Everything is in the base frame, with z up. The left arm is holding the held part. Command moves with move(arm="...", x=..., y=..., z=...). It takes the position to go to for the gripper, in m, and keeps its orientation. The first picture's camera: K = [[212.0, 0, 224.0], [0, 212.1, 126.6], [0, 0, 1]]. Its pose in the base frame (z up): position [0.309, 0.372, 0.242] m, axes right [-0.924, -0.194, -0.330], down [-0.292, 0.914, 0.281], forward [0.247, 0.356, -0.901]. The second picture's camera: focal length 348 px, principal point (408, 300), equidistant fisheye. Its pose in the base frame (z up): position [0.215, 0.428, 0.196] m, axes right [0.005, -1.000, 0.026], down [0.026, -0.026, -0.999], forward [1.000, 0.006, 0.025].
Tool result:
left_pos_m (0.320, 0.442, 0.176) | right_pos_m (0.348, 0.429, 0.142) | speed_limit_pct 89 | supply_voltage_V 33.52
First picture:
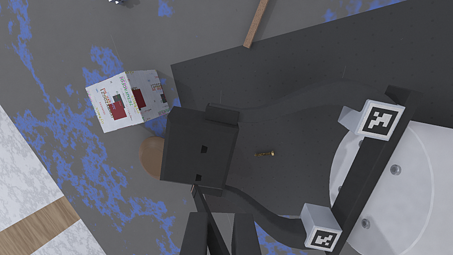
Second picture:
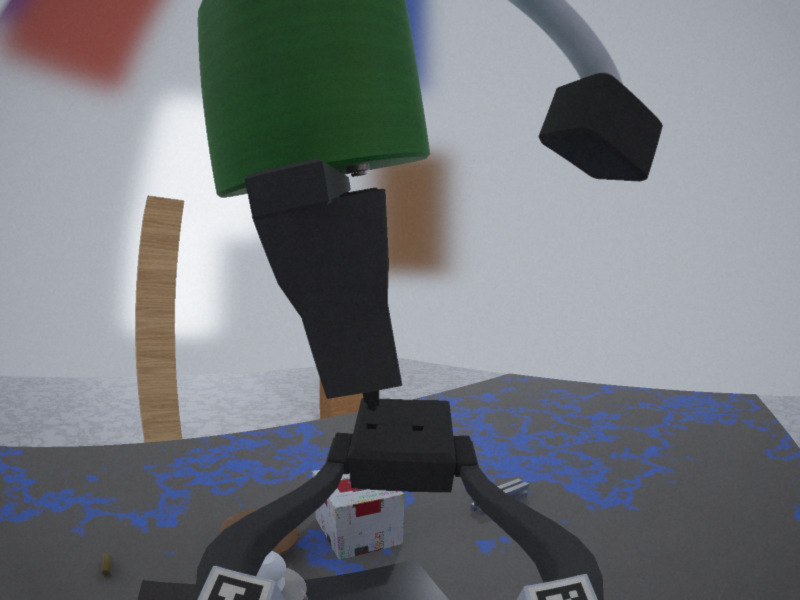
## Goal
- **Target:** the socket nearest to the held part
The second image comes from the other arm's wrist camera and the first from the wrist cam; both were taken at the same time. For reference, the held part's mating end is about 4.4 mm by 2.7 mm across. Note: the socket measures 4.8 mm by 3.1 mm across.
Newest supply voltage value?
33.52 V
